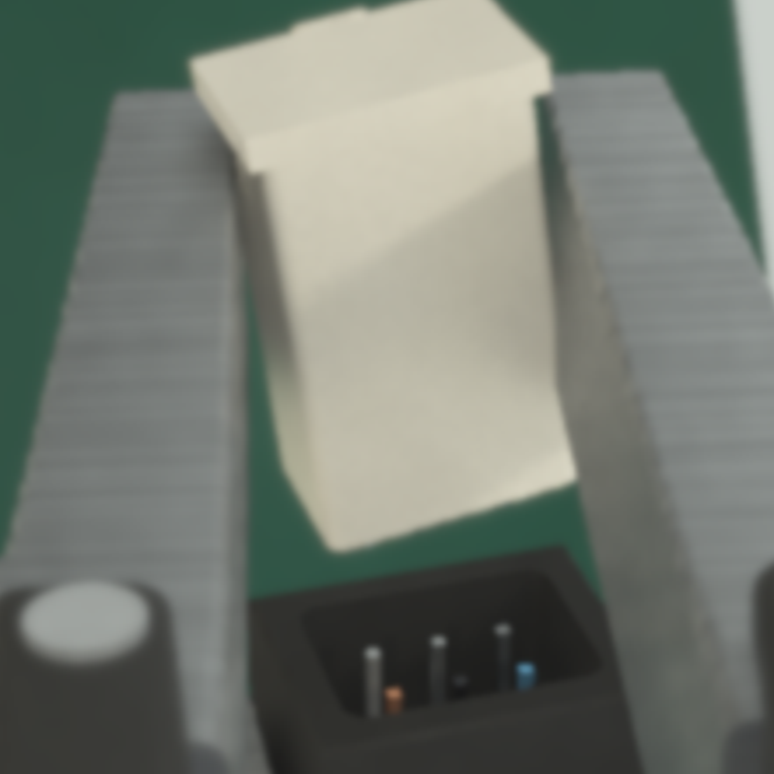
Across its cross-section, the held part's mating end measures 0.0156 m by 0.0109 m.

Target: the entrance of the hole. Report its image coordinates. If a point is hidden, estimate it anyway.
x=449, y=640
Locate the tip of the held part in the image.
x=428, y=472
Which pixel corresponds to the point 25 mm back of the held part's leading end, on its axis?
x=371, y=101
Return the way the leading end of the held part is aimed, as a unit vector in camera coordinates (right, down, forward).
[0.15, 0.86, 0.48]
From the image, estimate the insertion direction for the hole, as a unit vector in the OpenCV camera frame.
[0.02, 0.89, 0.46]
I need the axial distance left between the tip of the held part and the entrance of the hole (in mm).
10.2 mm
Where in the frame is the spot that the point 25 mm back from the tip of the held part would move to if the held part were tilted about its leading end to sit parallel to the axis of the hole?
x=431, y=91
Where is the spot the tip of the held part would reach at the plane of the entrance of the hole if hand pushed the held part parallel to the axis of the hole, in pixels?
x=428, y=613
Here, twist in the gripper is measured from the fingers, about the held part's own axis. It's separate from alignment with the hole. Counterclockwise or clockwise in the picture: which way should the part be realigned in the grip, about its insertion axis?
clockwise
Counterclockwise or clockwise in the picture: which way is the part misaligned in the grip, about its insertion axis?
counterclockwise
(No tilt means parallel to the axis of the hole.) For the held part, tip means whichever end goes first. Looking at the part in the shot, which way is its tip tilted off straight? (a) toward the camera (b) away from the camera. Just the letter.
b
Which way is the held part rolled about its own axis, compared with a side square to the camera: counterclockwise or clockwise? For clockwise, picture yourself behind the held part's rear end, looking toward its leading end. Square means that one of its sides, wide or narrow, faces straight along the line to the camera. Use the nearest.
Counterclockwise
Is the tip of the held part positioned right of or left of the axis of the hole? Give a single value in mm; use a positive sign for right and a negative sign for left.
-1.3
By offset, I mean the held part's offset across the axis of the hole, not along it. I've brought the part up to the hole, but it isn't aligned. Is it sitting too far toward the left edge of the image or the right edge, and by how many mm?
The left edge, 1.3 mm
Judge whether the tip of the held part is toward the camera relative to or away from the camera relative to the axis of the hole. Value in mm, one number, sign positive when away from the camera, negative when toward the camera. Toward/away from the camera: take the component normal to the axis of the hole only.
2.8
